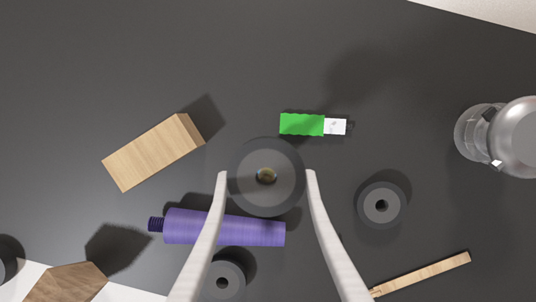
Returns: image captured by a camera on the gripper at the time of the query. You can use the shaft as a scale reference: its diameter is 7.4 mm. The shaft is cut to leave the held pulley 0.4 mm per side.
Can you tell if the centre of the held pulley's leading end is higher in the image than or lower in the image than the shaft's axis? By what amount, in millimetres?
4 mm higher
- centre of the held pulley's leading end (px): (267, 172)
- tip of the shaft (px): (265, 182)
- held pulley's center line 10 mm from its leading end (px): (266, 177)
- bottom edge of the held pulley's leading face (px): (267, 208)
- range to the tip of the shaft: 13.2 cm
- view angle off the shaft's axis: 13°
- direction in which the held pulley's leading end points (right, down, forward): [0.03, -0.12, 0.99]

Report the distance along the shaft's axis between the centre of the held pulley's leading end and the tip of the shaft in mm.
Unclear when looking along the axis: roughly 0 to 12 mm. A look from the side would settle it.
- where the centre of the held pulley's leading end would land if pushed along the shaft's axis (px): (267, 172)
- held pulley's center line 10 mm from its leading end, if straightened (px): (266, 177)
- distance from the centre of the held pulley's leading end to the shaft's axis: 4 mm
